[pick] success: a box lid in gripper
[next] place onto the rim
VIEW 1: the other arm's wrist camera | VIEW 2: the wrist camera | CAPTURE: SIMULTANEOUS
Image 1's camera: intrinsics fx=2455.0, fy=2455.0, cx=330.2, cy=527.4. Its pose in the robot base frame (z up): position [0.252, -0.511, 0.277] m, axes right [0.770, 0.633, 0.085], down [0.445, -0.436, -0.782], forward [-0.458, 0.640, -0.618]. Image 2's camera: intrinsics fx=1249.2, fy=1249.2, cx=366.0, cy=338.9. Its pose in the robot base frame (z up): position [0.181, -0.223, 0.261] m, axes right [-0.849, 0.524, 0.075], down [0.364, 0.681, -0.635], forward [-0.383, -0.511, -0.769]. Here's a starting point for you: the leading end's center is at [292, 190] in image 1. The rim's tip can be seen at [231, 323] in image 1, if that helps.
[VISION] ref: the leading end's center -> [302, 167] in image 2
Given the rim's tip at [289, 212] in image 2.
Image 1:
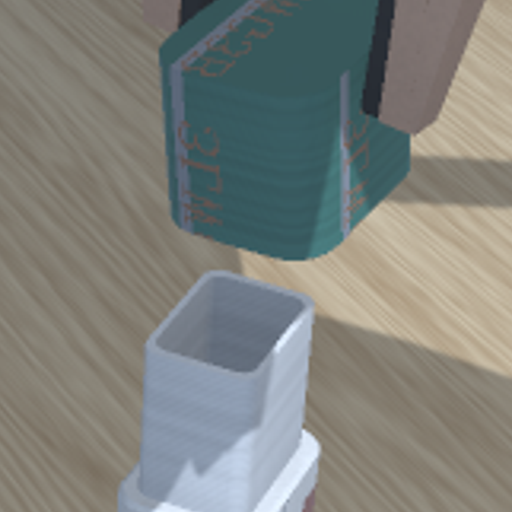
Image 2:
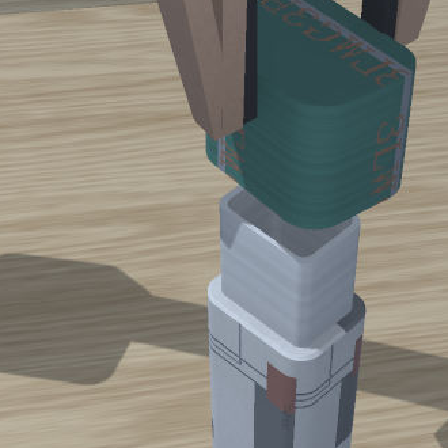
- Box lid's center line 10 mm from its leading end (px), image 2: [306, 105]
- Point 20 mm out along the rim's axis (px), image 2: [294, 107]
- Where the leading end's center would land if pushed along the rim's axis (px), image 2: [299, 242]
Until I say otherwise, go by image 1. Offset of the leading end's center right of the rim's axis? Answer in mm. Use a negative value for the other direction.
5.4
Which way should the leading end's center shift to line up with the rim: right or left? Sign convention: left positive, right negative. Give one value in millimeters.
5.4
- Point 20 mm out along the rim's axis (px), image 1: [242, 162]
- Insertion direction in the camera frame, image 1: [-0.09, 0.78, 0.62]
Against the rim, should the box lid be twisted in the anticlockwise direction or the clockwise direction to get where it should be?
anticlockwise
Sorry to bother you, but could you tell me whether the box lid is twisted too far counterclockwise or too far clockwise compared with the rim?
Clockwise
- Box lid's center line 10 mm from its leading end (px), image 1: [289, 108]
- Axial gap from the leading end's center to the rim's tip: 15.0 mm
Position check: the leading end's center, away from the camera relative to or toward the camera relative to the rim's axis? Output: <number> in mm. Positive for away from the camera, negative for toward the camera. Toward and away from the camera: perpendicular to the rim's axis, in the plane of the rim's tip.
3.7
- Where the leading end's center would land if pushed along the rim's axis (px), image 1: [281, 308]
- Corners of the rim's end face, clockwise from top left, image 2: [213, 203], [274, 160], [366, 221], [306, 267]
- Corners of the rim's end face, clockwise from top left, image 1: [210, 266], [319, 298], [253, 383], [139, 349]
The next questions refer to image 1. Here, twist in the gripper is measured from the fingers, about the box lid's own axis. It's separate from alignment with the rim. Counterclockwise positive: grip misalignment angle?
+3°
